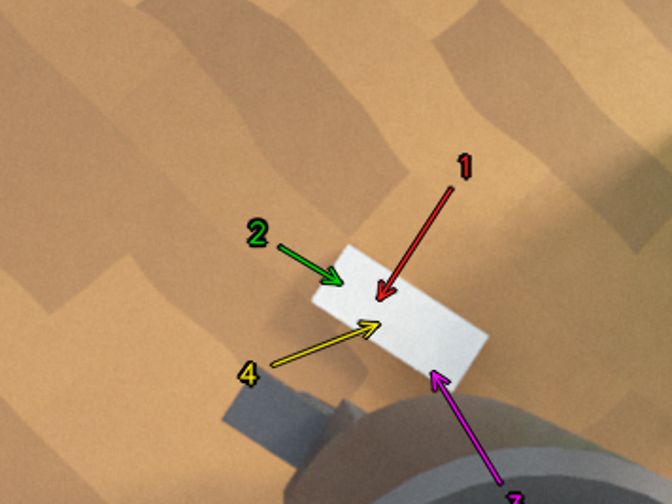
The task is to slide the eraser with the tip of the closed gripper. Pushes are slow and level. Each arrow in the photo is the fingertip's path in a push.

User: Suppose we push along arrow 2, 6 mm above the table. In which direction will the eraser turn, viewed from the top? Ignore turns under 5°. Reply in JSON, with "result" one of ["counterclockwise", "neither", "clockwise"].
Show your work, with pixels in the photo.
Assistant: The push goes from (280, 247) to (339, 282).
In the photo, it goes mostly right.
The center of mass is at (398, 318).
The push's line passes through the center of mass.
Pushing right, through the center of mass, slides it with almost no turn.
Answer: {"result": "neither"}
